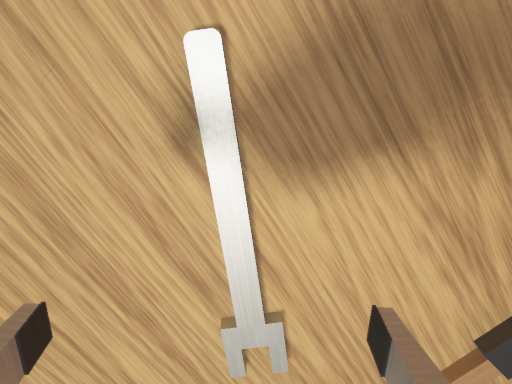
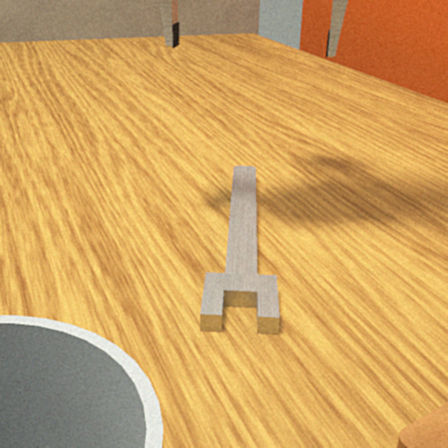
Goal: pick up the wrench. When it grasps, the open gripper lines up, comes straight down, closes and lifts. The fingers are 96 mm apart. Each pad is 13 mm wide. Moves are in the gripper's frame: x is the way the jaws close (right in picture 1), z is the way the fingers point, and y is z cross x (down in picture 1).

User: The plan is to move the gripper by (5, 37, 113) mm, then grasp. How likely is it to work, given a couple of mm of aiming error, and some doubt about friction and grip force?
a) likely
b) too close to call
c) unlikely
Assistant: a
